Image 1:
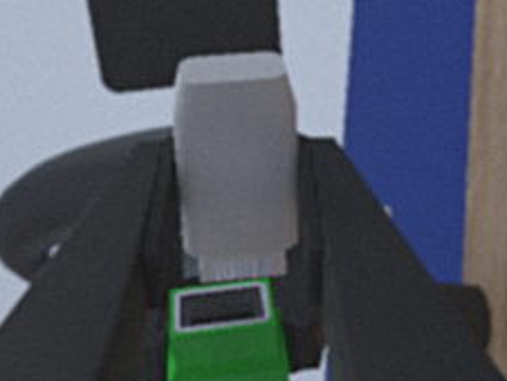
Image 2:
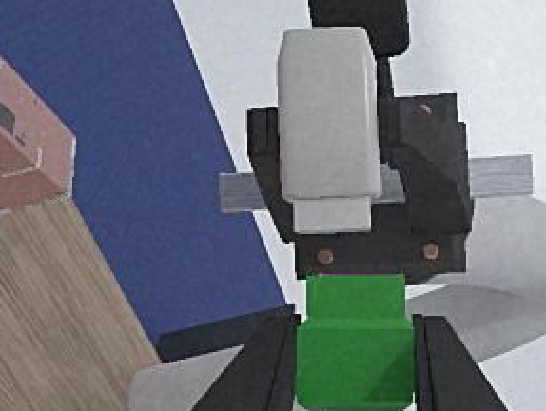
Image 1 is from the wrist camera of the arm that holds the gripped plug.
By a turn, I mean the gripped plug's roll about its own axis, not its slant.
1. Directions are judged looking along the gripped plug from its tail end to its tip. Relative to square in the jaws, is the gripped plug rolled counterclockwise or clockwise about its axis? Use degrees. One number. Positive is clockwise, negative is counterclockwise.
-6
